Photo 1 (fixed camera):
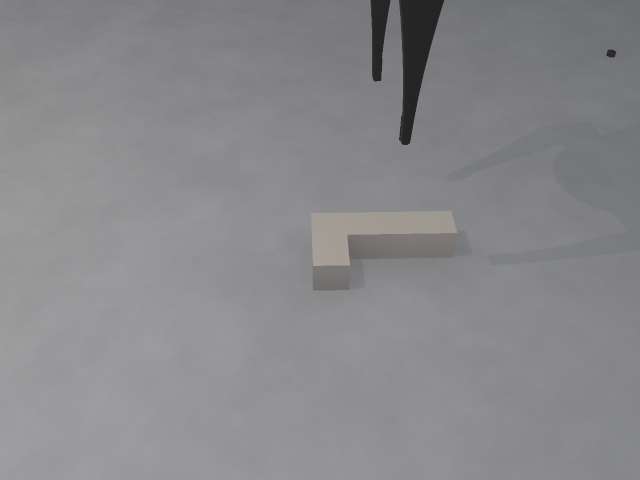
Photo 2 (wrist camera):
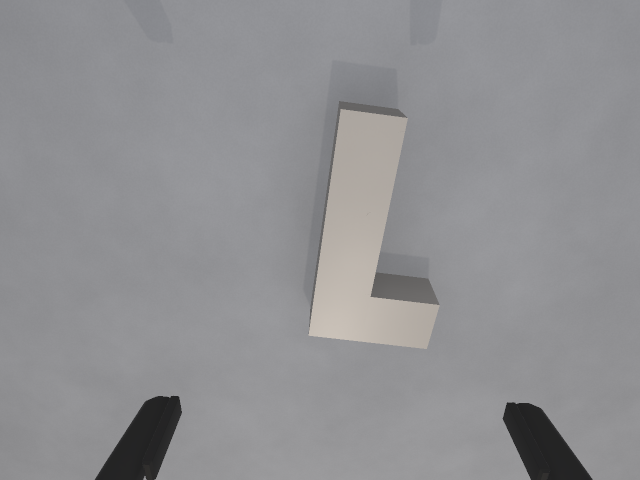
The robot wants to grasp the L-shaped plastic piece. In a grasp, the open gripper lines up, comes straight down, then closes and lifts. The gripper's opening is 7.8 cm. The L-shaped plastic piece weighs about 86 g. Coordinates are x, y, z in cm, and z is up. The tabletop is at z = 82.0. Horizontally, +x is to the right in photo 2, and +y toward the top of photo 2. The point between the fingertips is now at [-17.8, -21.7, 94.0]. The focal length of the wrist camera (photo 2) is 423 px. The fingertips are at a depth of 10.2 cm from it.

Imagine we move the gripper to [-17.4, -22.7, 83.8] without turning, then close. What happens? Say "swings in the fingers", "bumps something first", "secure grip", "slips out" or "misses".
secure grip
